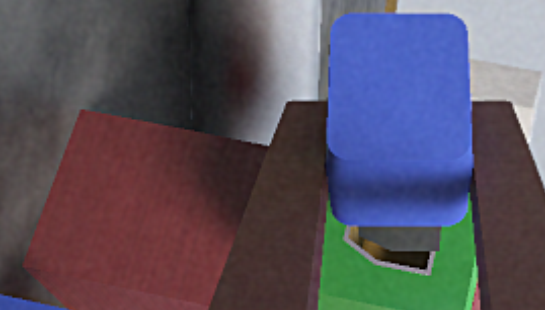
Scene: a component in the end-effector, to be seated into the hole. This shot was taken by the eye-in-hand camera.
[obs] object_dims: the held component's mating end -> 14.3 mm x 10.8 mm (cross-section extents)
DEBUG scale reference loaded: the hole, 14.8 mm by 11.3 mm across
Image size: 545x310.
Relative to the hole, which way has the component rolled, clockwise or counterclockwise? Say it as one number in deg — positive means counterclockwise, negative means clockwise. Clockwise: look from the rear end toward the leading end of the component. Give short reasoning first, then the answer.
Across its leading end, its midline runs from (359, 202) to (438, 202)
Matched to the hole, that would run from (360, 194) to (437, 210)
So it's rolled about 13° counterclockwise
So: 13
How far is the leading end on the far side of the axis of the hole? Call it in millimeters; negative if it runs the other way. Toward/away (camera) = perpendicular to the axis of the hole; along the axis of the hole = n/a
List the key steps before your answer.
Leading end at (398, 202), hole at (397, 210)
Gap along the axis ≈ 0.7 mm
Pushed straight in, it lands at (399, 204)
Its miss has a component of 6.6 px away from the camera
Scale that way ≈ 6.88 px/mm
Offset = 6.6 / 6.88 = 1.0 mm
So: 1.0
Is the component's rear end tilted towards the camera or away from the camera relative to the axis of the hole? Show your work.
If it were straight, the component would be seen about 21° from end-on
It's seen about 24° from end-on
Its rear end leans 24 - 21 = 3° away from the camera, so its leading end points towards the camera
So: away
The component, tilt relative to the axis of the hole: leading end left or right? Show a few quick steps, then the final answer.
Leading end at (398, 202)
30 mm back along its center line: (399, 97)
If it were straight, that would be at (388, 109)
The difference has a component of 12.2 px right
At about 8.76 px/mm, that's 12.2 / 8.76 = 1.4 mm
Its rear end leans asin(1.4 / 30) = 3° that way, so its leading end points left
So: left
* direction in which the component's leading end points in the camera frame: [0.00, 0.49, 0.87]
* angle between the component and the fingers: 56°
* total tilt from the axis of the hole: 4°
